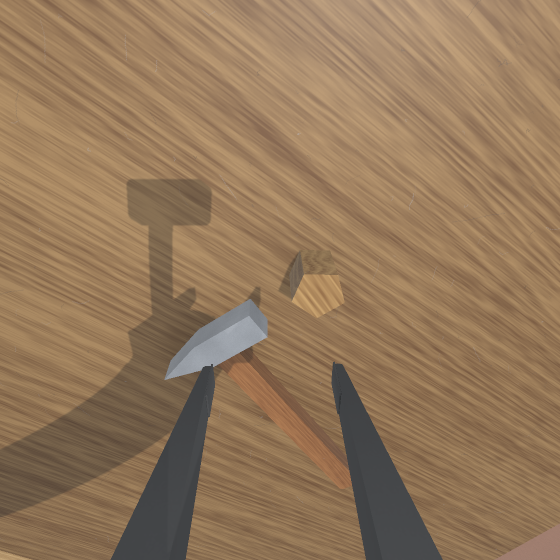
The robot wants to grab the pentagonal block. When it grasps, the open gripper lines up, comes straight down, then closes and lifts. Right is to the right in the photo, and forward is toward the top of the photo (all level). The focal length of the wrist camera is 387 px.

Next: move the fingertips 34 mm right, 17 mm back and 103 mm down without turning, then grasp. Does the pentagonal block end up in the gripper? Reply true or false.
false

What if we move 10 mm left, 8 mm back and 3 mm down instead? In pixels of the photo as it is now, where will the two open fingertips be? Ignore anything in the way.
(189, 384) and (302, 382)

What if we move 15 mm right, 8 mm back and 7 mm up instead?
(255, 405) and (375, 402)

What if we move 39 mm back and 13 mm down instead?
(225, 419) and (322, 417)

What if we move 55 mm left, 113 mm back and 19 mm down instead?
(134, 508) and (213, 506)

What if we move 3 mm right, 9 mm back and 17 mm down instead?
(227, 361) and (330, 359)

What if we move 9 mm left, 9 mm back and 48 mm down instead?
(209, 318) and (298, 317)

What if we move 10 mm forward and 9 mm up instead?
(208, 370) and (337, 367)

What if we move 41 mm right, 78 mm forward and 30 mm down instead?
(329, 134) and (456, 134)
